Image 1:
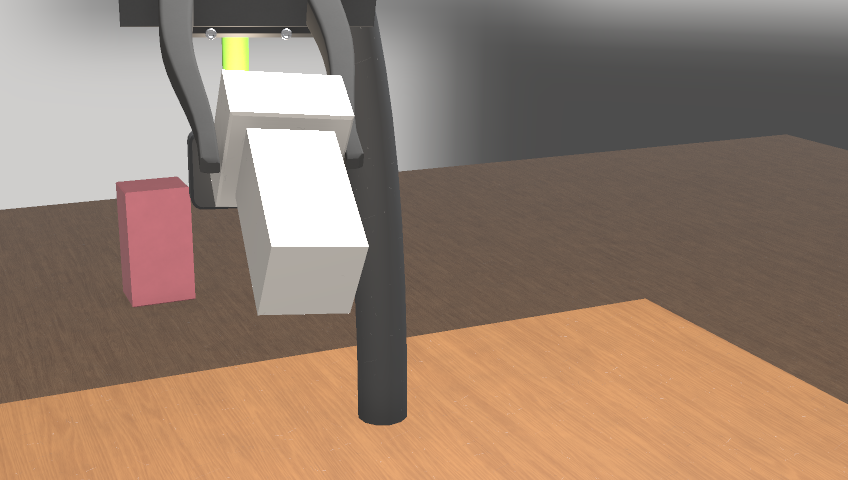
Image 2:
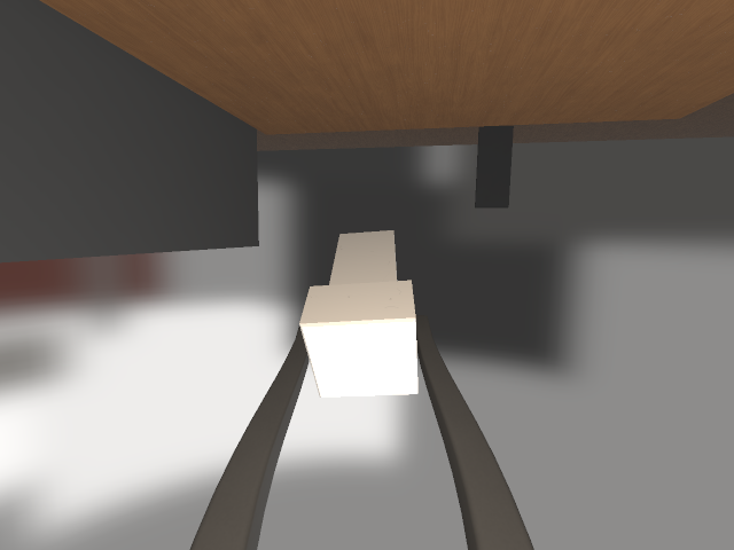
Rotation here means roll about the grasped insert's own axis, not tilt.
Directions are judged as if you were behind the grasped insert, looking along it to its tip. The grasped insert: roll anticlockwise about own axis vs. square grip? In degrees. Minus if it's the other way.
6
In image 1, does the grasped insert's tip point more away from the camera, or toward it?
Toward
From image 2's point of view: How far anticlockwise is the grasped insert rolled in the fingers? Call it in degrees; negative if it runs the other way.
6
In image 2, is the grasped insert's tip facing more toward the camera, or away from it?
Away
